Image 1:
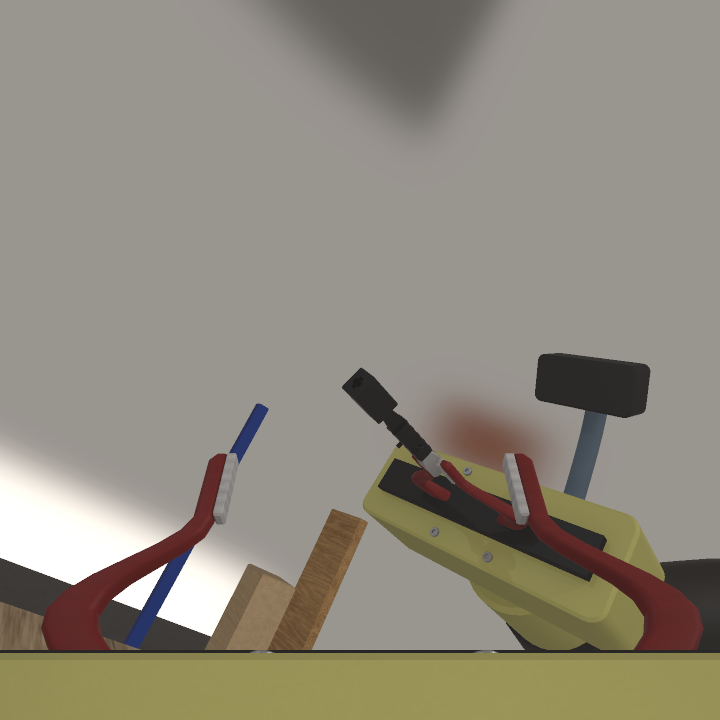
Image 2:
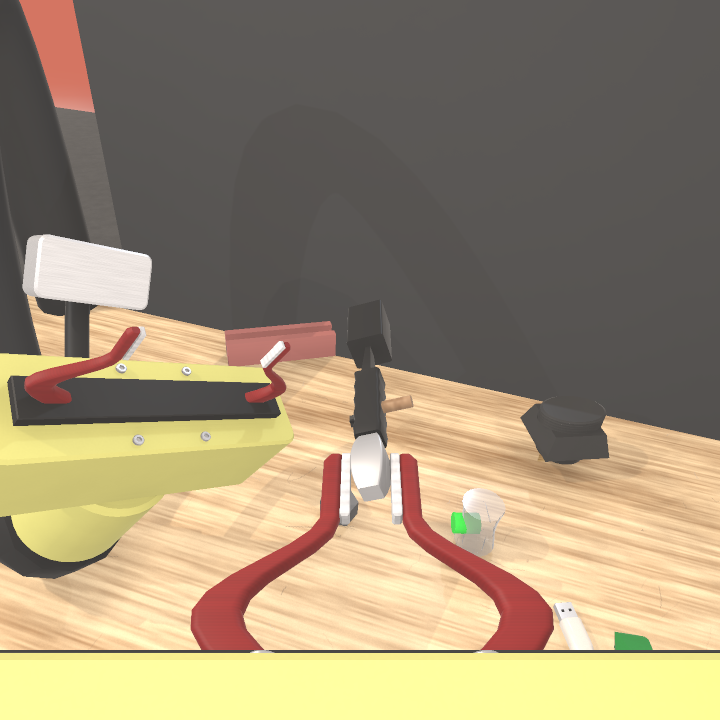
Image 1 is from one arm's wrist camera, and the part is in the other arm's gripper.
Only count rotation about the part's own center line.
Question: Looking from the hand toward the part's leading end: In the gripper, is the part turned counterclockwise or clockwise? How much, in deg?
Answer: 17 degrees counterclockwise
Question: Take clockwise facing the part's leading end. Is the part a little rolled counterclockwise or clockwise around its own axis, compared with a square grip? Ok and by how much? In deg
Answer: 17 degrees clockwise
